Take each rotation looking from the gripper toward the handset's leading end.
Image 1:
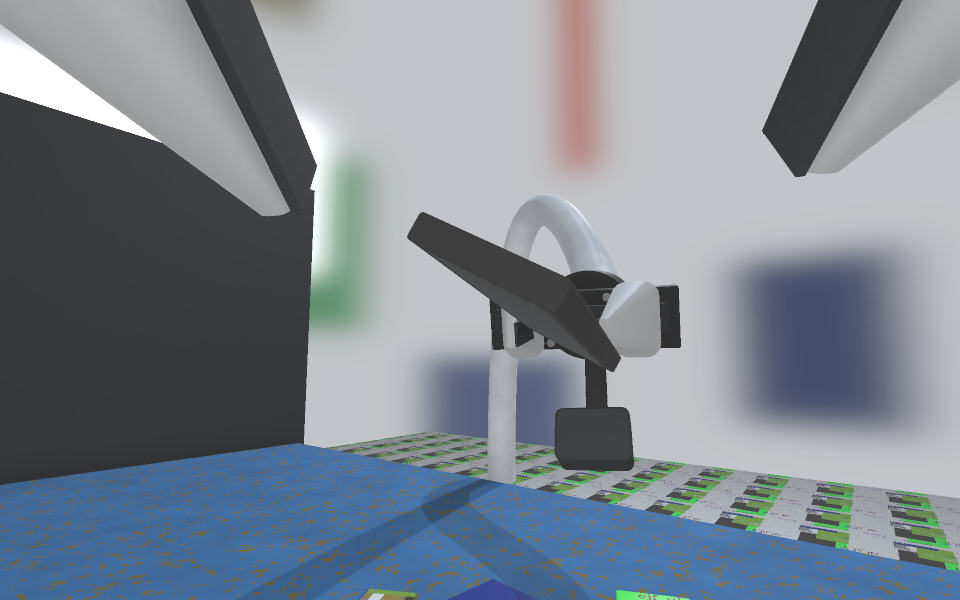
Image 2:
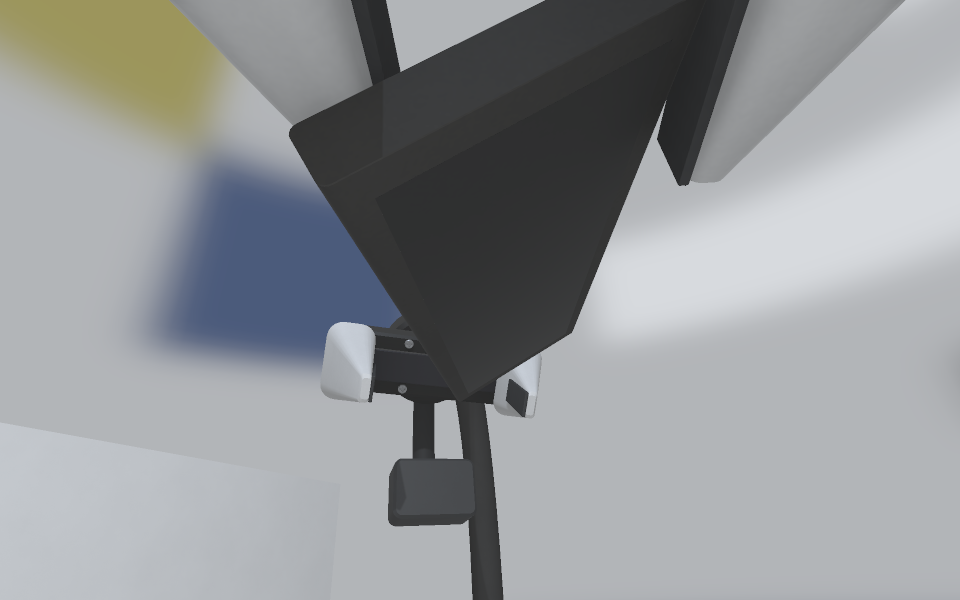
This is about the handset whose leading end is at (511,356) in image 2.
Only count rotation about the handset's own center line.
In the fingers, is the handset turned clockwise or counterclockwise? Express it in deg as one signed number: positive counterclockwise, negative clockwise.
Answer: 28
